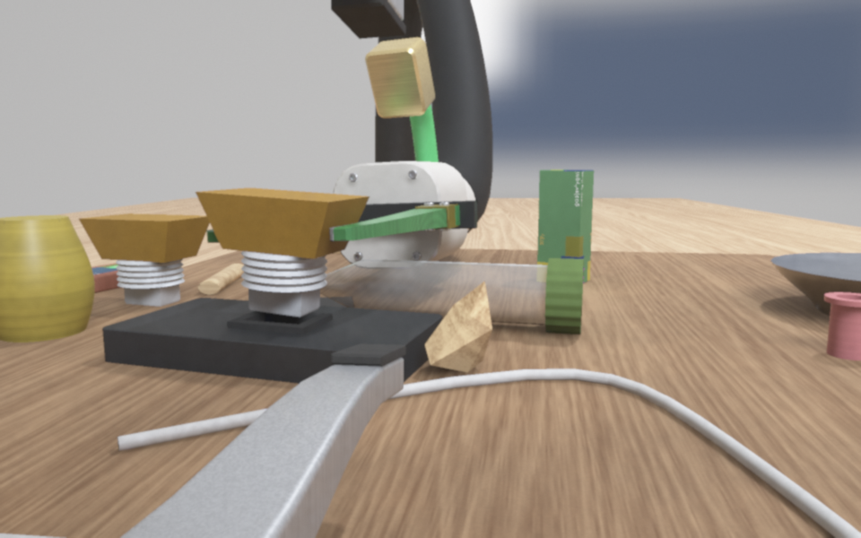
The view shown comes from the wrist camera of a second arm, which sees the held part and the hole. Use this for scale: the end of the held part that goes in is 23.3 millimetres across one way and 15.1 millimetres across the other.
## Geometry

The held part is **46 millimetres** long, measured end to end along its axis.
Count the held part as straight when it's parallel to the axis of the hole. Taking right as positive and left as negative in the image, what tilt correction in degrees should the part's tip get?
2.3°
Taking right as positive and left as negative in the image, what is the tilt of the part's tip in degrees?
-2.3°
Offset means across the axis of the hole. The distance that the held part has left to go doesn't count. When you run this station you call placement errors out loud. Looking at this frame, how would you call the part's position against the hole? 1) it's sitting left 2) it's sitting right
2
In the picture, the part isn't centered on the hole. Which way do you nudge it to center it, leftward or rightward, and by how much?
Leftward, 1.5 mm
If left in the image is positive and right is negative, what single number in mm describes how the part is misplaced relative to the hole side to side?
-1.5 mm
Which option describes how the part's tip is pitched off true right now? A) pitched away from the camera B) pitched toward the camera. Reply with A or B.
A
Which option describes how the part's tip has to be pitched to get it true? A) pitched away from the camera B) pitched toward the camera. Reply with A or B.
B
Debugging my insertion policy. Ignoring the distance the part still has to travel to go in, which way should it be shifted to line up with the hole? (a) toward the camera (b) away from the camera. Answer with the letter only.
a
